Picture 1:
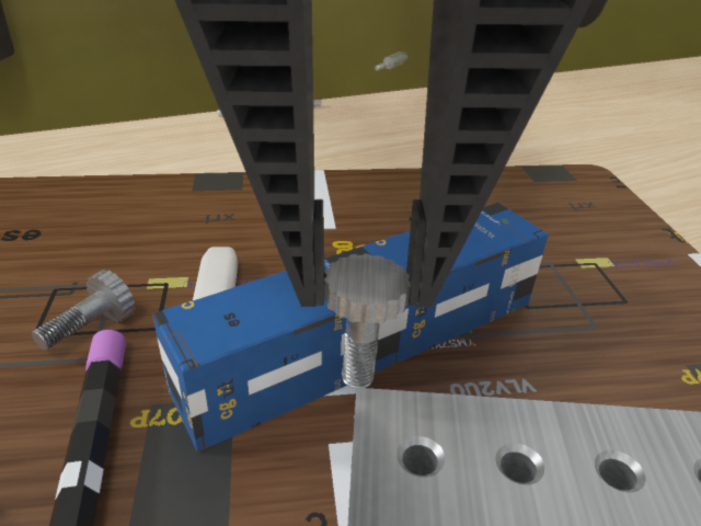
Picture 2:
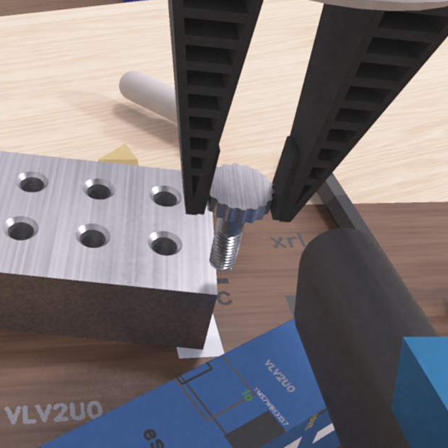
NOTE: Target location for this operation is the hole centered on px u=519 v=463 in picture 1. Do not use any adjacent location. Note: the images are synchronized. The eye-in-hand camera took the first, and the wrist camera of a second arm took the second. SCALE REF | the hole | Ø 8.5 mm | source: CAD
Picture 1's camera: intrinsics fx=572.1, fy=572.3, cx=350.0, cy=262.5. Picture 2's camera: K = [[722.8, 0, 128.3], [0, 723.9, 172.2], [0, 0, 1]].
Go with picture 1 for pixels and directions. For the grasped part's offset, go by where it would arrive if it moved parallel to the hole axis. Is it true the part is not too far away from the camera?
No

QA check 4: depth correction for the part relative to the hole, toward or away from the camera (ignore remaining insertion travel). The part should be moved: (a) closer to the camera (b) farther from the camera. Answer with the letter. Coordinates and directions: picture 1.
a

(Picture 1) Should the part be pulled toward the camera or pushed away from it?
pulled

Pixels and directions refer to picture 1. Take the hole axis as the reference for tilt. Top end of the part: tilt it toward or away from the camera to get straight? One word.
toward

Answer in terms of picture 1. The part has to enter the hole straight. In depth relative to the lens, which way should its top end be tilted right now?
Toward the lens

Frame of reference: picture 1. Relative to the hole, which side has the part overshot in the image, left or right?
Left
